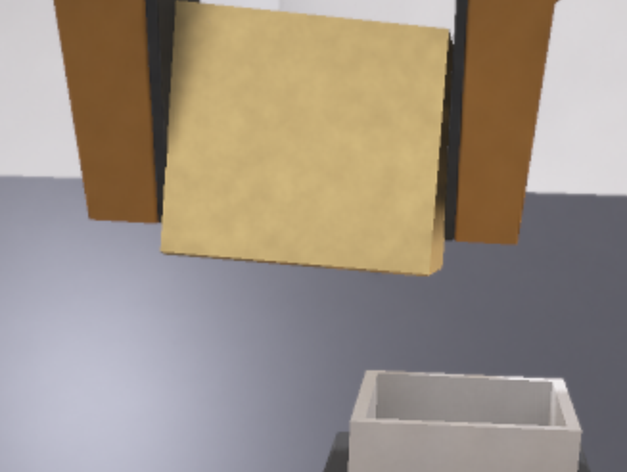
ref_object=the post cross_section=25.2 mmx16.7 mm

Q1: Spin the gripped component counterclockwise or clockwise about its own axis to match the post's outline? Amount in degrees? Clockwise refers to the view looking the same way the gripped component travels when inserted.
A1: counterclockwise, 3.6°

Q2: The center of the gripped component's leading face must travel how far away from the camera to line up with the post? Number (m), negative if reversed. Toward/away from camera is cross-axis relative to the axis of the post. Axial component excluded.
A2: -0.0098

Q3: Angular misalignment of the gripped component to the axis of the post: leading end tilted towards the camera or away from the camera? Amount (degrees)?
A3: towards, 9.7°

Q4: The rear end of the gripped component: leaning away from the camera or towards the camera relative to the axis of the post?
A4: away

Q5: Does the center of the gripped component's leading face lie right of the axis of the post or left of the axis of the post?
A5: left

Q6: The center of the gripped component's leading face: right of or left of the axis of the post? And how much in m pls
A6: left, 0.0186 m

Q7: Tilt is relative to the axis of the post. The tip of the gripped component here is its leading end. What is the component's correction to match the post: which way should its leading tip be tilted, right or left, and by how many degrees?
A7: Right, 1.6 degrees

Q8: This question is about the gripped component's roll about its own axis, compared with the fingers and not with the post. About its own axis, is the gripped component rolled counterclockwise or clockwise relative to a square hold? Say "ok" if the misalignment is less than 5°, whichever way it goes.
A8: ok

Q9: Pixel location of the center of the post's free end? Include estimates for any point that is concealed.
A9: (467, 398)

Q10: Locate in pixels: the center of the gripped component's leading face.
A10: (316, 262)

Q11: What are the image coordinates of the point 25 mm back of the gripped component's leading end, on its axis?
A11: (331, 56)

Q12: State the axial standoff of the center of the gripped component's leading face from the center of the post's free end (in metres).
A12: 0.0134 m

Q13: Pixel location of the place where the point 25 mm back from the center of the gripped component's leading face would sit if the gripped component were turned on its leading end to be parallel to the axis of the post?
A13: (322, 51)

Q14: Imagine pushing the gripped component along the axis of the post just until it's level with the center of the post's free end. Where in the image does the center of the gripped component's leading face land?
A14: (313, 366)

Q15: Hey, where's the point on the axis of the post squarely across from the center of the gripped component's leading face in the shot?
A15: (474, 289)
